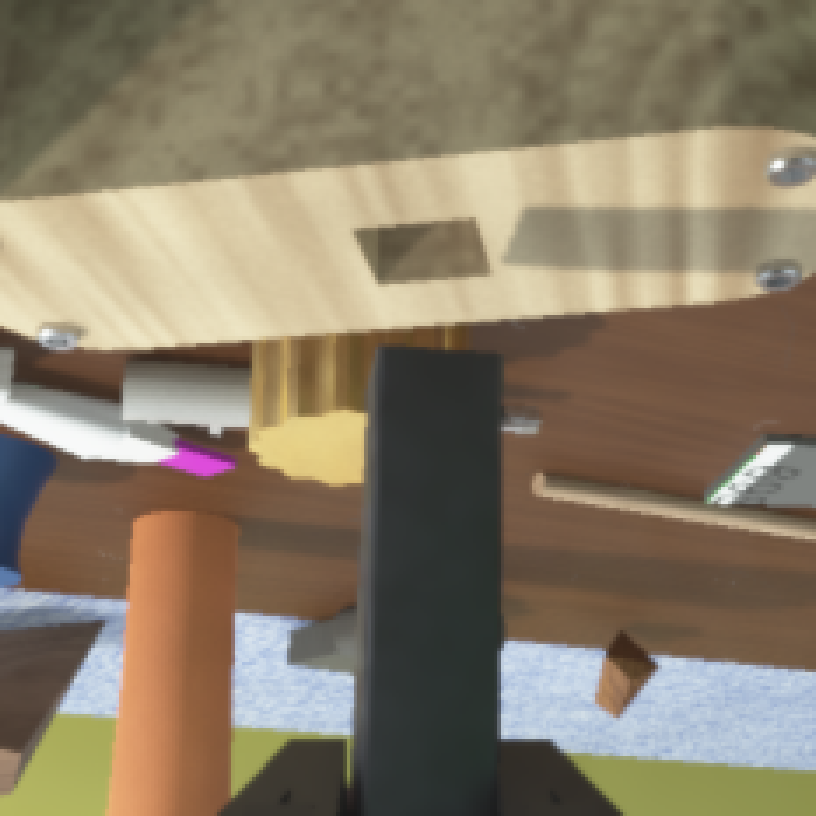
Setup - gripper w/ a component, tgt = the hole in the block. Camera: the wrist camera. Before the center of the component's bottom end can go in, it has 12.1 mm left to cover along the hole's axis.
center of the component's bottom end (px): [433, 373]
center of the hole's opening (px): [424, 253]
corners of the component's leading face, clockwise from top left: [377, 343], [505, 353], [483, 399], [366, 391]
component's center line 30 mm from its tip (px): [422, 750]
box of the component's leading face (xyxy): [366, 343, 505, 399]
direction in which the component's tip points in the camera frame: [0.03, -0.95, 0.32]
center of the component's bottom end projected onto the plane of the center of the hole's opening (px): [432, 239]

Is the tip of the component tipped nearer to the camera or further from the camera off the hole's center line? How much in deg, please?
0 degrees

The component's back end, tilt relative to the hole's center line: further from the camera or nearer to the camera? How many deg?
0 degrees

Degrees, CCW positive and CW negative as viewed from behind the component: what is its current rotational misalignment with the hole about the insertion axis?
-18°

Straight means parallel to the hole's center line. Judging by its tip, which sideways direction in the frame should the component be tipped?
Left

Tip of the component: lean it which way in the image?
Left

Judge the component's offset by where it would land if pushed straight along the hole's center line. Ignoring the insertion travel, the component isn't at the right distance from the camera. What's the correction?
Move it farther from the camera.

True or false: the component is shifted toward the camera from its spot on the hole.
True
